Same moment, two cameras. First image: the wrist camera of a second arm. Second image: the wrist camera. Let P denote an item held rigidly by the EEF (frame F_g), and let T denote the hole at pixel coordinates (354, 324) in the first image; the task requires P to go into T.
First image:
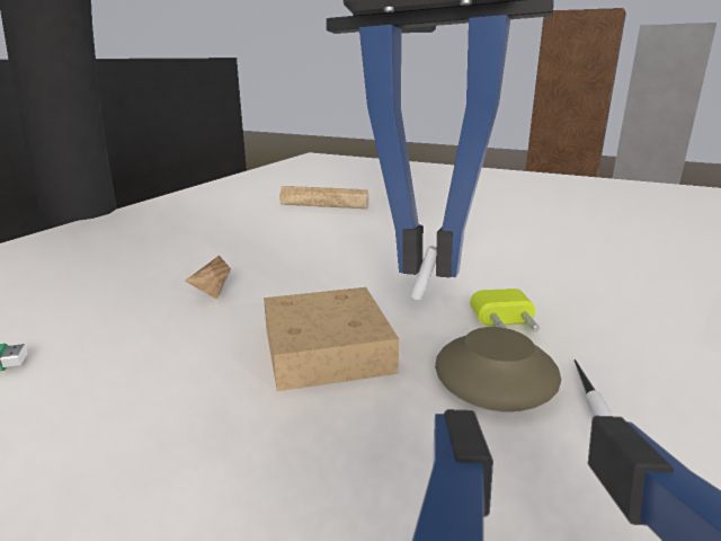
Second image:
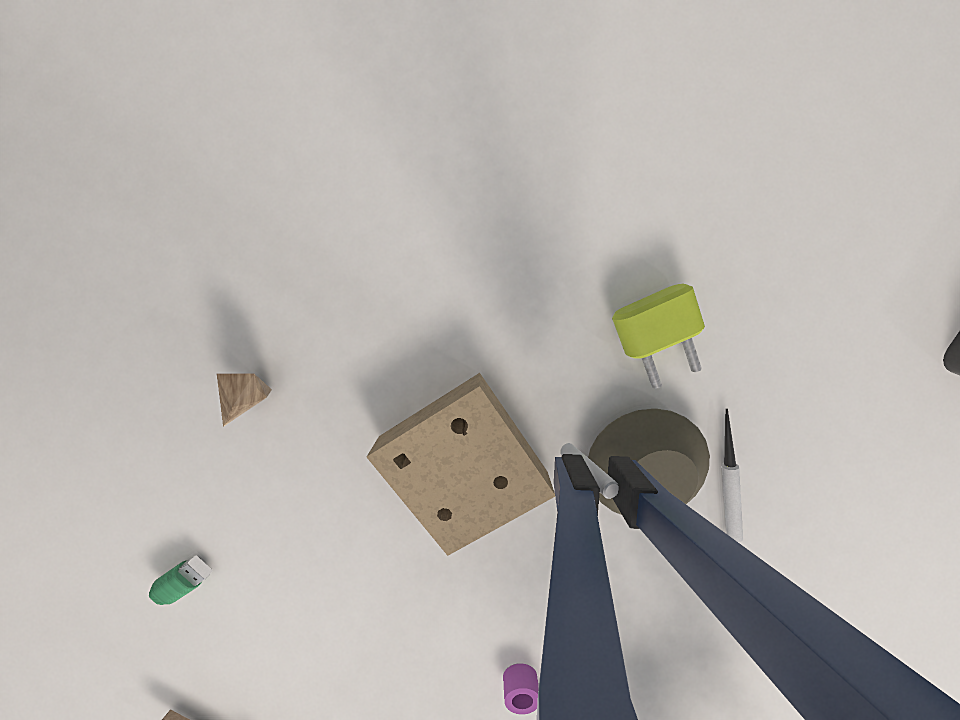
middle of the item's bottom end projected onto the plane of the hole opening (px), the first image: (415, 313)
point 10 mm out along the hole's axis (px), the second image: (501, 496)
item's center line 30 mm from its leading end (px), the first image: (434, 248)
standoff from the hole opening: 9.7 mm
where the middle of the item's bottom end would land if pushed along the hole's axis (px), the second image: (561, 438)
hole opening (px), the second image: (500, 482)
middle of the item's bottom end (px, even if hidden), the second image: (566, 449)

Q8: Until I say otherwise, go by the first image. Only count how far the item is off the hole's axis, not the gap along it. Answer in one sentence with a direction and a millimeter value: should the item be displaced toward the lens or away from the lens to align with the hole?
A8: It should be displaced 13.8 mm toward the lens.

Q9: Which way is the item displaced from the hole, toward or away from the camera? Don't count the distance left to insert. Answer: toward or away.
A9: away
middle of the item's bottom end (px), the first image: (415, 297)
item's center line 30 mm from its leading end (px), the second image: (611, 490)
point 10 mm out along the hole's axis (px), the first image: (354, 307)

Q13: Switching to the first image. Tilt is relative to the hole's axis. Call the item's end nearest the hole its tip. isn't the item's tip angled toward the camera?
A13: no

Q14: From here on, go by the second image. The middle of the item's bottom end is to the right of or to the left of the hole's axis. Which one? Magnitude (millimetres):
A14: right, 31.9 mm

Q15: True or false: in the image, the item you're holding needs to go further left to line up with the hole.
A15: True
